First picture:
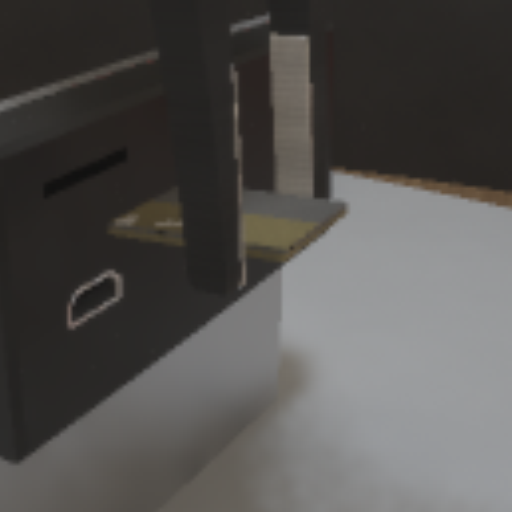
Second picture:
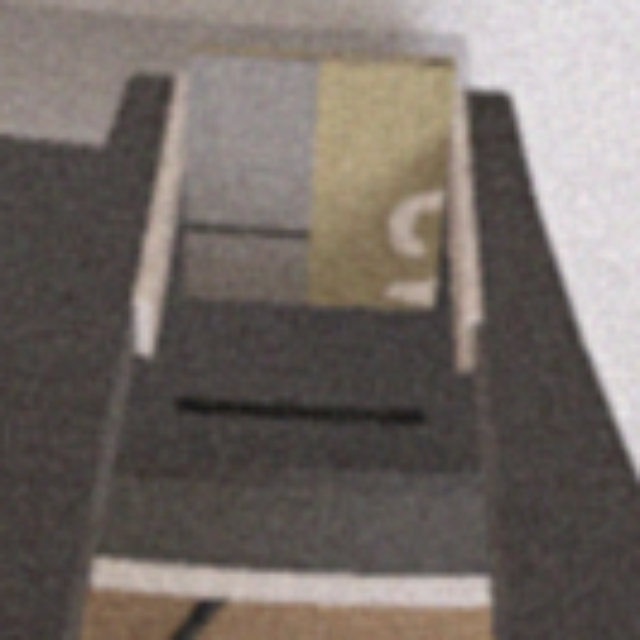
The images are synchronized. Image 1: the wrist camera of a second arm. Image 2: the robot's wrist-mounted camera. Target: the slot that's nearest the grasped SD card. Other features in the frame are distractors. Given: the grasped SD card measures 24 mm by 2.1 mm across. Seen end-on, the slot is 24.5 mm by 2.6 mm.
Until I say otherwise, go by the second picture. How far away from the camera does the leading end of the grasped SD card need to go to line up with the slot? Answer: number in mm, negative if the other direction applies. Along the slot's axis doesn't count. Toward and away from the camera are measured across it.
-4
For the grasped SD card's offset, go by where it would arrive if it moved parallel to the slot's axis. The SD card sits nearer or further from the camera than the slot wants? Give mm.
Further, 4 mm.
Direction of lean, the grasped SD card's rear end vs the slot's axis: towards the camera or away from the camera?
towards
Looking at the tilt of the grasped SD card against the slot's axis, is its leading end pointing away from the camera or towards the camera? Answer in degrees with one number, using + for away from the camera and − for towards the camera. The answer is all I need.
4
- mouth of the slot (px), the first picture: [87, 171]
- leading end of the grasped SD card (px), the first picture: [149, 206]
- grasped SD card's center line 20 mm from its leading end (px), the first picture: [251, 220]
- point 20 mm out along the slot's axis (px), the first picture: [182, 189]
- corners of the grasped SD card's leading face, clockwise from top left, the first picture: [108, 222], [184, 181], [185, 192], [109, 234]
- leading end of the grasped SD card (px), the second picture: [308, 298]
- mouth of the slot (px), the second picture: [300, 412]
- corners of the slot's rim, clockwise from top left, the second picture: [177, 396], [424, 408], [425, 424], [174, 412]
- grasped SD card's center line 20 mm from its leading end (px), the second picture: [316, 154]
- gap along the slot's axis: 13 mm
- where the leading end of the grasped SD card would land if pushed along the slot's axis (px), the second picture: [301, 386]
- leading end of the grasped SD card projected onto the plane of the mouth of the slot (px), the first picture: [89, 194]
